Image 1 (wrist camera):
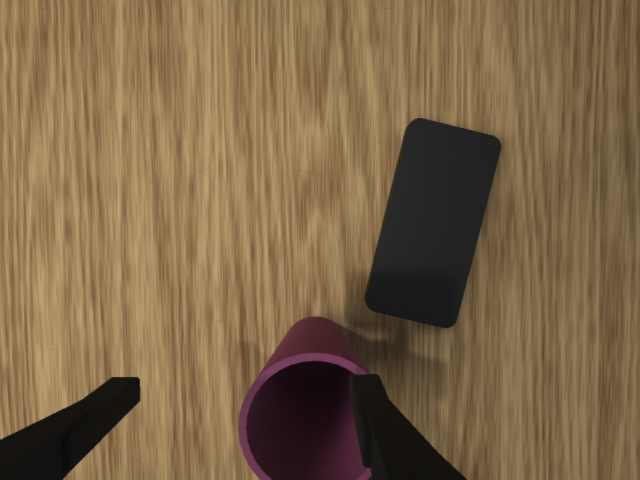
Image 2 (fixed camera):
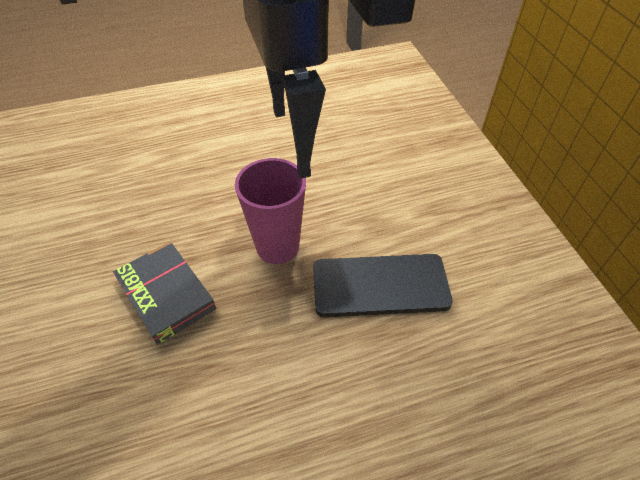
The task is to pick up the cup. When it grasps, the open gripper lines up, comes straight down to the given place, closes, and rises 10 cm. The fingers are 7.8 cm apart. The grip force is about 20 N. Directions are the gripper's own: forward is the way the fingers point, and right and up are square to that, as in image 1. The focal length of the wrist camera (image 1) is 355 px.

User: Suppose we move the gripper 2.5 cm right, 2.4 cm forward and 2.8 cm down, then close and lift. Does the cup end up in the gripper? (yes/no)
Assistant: yes

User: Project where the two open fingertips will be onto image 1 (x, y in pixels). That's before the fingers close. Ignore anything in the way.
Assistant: [226, 426] and [401, 423]

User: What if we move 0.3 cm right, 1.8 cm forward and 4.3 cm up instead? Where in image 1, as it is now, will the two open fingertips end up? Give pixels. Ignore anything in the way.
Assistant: [166, 269] and [352, 268]
